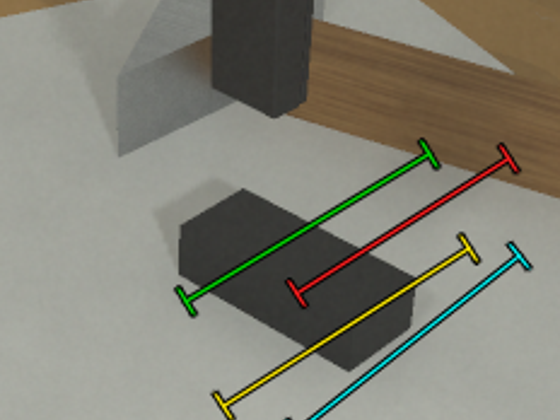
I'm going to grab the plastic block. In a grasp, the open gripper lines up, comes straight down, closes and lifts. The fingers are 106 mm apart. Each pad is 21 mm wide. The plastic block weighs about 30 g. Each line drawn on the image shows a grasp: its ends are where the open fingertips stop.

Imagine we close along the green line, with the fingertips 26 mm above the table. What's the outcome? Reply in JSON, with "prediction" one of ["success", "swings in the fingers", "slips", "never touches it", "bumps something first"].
{"prediction": "never touches it"}
